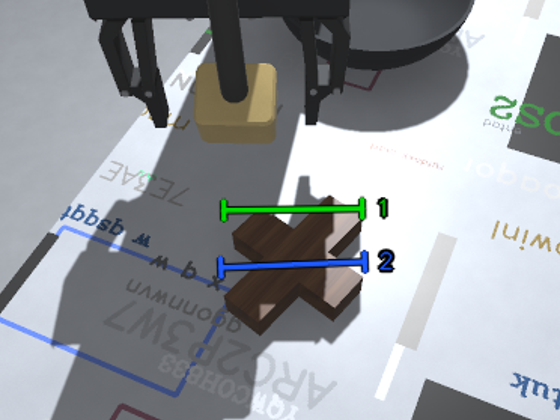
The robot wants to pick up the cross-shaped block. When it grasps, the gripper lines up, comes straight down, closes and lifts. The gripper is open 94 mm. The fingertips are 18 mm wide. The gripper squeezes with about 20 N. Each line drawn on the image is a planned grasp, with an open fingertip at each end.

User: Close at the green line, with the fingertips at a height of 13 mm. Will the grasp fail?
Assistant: Yes.
